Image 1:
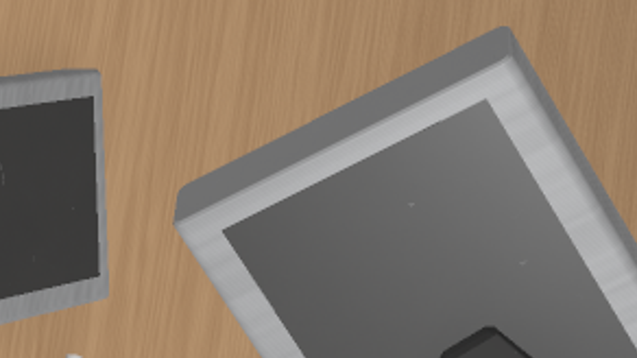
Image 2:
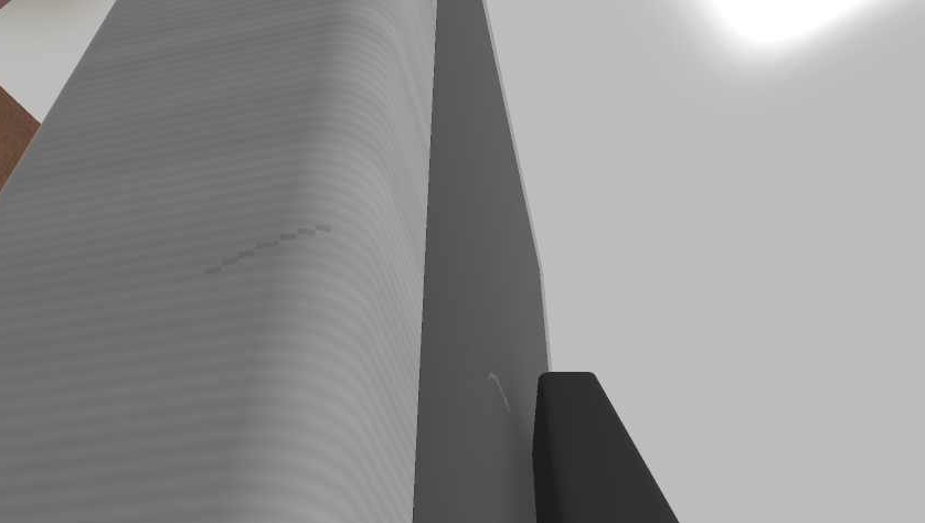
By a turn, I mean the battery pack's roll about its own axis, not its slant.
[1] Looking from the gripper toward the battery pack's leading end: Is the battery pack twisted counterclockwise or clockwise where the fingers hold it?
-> counterclockwise

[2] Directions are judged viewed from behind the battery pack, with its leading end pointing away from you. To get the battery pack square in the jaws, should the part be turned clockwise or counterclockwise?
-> clockwise

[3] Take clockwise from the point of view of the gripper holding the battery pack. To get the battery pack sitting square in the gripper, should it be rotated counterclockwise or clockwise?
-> clockwise

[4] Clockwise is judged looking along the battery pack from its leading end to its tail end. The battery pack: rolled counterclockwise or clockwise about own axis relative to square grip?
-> clockwise
